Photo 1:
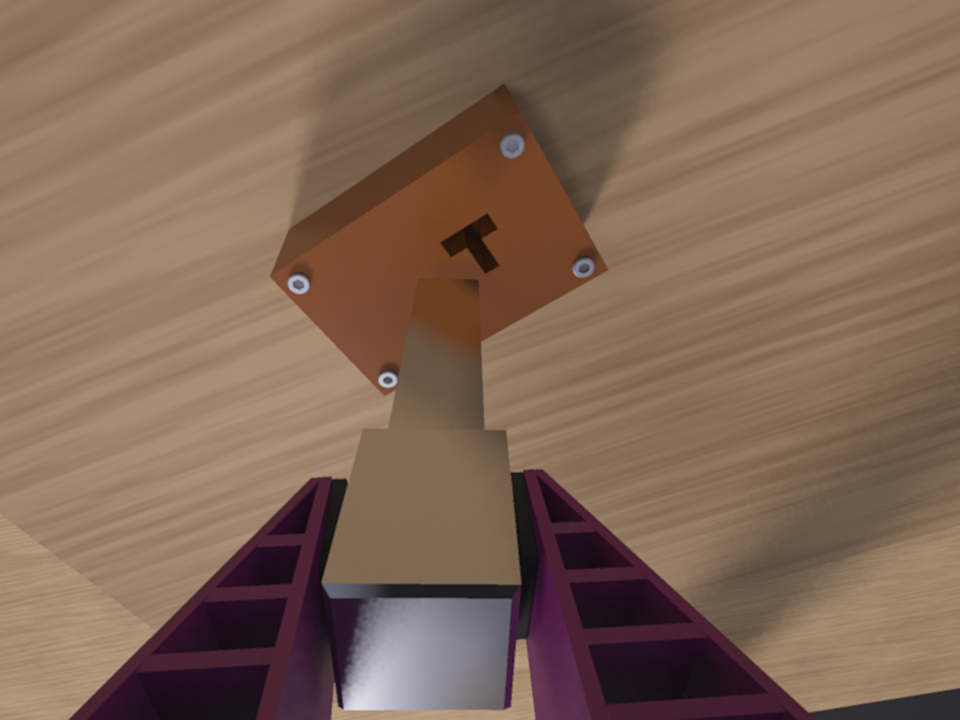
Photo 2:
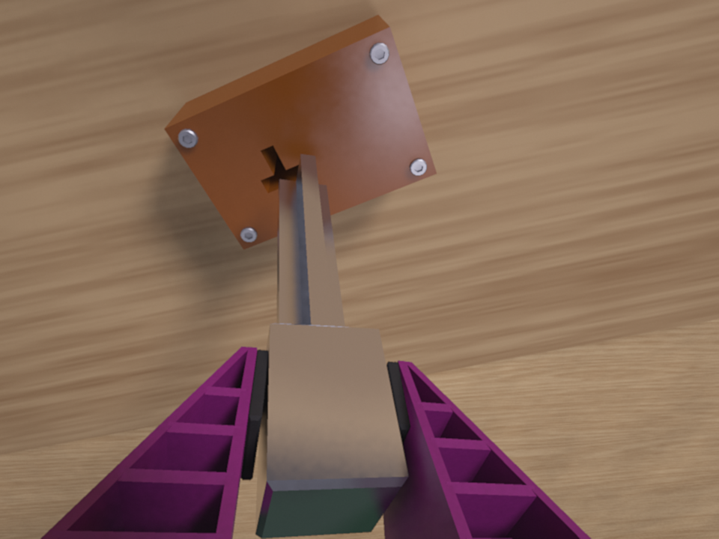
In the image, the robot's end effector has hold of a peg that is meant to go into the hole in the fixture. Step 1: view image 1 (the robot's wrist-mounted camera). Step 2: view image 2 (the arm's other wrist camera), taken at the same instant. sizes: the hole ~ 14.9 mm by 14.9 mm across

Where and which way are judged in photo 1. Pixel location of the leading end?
(448, 306)

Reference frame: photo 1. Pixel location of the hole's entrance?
(478, 249)

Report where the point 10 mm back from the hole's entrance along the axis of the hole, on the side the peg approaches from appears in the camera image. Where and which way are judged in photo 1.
(481, 266)

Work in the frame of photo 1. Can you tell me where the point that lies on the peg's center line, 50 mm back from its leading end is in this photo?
(440, 417)

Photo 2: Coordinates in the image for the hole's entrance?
(277, 167)

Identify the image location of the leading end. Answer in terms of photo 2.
(304, 176)

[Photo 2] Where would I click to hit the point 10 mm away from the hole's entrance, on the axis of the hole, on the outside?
(275, 179)

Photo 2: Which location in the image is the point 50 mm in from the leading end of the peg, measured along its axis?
(312, 293)

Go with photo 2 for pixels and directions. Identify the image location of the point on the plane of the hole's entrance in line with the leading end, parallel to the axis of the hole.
(305, 153)

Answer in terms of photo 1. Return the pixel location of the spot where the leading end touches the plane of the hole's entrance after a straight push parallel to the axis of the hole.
(445, 271)

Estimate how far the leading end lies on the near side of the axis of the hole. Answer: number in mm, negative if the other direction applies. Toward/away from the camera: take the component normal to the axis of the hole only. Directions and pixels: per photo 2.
6

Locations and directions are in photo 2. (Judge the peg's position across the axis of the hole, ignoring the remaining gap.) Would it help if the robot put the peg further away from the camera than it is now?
Yes

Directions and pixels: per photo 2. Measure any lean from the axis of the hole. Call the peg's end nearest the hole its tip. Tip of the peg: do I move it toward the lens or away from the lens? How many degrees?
Away from the lens, 7.7°

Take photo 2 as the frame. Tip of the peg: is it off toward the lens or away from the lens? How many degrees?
Toward the lens, 7.7°

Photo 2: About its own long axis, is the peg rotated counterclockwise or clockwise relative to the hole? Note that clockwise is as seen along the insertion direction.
clockwise

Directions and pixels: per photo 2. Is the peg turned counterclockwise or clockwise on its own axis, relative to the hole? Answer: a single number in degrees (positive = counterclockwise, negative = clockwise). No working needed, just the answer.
-33.7

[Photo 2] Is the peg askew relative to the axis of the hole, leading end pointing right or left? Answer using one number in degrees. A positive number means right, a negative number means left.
-4.1

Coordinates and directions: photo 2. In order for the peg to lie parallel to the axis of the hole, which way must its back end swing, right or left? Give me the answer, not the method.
left

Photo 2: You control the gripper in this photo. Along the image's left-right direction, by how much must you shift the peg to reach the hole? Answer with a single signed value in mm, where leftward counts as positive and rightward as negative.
+9 mm

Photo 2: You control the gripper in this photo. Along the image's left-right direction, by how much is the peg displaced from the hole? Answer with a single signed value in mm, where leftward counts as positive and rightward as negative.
-9 mm

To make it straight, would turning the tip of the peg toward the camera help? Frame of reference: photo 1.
Yes

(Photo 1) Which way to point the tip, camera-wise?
Toward the camera.
